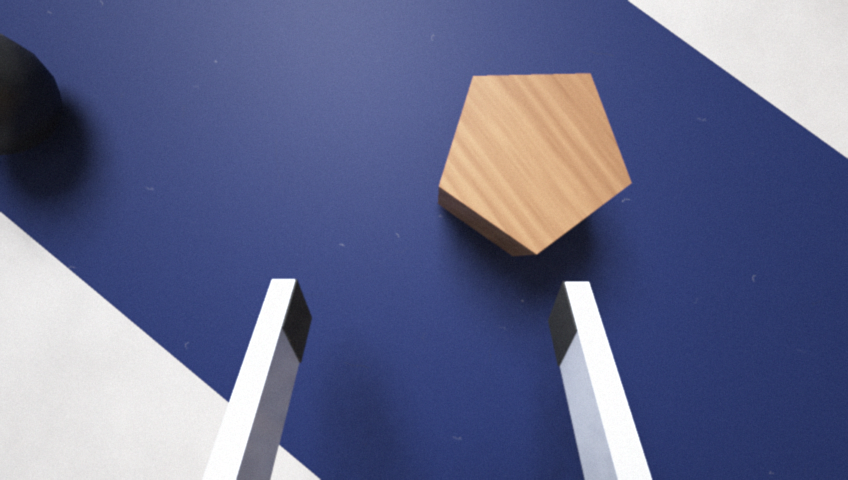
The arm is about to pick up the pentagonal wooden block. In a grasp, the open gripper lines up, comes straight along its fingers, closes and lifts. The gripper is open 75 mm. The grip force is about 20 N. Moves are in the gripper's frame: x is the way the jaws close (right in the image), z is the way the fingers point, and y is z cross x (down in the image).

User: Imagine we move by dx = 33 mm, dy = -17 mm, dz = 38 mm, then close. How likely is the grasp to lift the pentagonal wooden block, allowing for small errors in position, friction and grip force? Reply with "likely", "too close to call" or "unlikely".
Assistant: likely

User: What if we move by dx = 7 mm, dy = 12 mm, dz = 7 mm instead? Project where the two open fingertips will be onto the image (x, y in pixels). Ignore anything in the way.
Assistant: [337, 304] and [562, 306]

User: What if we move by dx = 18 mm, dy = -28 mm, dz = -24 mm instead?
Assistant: [336, 317] and [695, 321]

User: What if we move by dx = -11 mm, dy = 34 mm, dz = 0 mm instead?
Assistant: [297, 353] and [504, 355]

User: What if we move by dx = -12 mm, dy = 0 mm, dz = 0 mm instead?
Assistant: [267, 299] and [515, 301]
